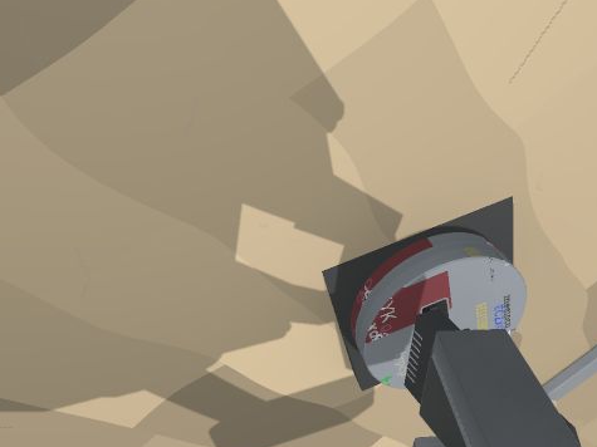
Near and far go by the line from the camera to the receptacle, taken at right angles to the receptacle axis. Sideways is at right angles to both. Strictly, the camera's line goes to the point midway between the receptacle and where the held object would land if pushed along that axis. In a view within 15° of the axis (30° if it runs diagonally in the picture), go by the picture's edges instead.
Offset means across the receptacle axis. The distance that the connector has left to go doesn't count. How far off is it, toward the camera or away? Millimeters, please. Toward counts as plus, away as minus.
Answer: +10 mm

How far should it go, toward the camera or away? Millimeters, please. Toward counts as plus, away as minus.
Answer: -10 mm

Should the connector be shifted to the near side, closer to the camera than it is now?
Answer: No

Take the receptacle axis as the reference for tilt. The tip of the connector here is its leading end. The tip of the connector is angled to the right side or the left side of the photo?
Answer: It is angled to the left side.

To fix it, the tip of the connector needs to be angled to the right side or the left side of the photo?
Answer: It needs to be angled to the right side.

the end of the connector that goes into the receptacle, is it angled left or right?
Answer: left

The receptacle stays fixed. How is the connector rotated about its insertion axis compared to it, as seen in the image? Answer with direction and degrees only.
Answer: clockwise 19 degrees

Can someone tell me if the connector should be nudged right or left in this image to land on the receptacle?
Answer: It should be nudged right.

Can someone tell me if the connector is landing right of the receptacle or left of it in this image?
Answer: It's landing left of it.
